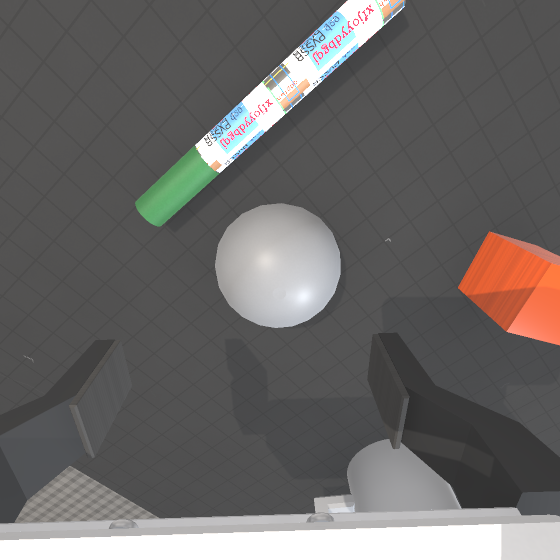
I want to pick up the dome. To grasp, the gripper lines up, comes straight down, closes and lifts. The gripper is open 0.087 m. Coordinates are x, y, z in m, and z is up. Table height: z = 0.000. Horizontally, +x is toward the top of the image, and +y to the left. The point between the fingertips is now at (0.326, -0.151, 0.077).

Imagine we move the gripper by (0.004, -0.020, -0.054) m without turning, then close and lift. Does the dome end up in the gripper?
No

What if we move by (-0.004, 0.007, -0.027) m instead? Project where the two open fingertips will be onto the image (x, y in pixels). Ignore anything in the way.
(136, 330) and (337, 325)

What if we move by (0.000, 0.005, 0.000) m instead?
(113, 363) and (356, 357)

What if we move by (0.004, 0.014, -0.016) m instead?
(103, 329) and (325, 323)
